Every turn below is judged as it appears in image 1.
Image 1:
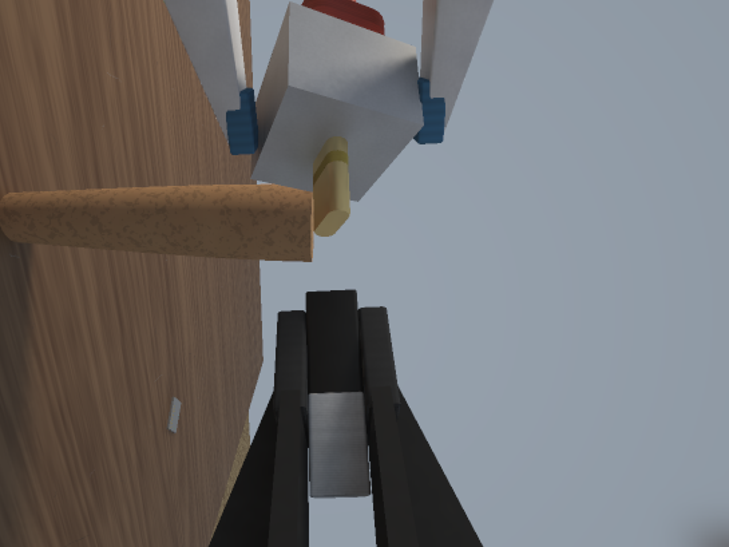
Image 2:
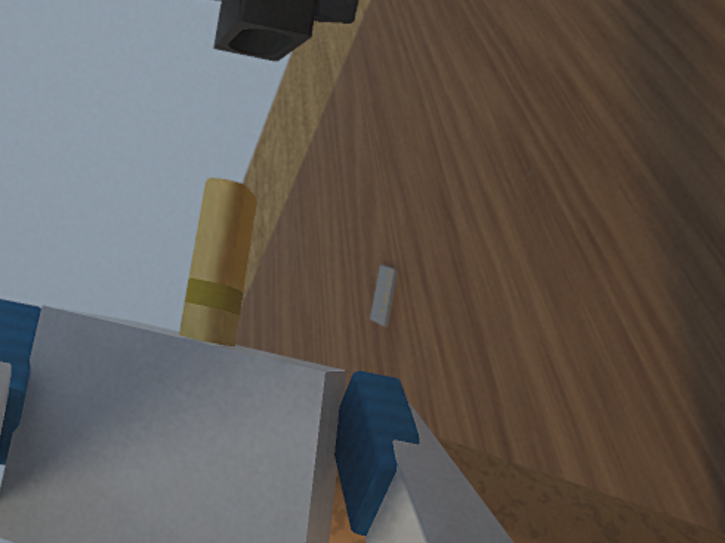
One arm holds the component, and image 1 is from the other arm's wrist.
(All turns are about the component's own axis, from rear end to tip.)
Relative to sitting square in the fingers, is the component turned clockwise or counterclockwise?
clockwise
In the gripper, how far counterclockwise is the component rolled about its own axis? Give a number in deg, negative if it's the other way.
-24
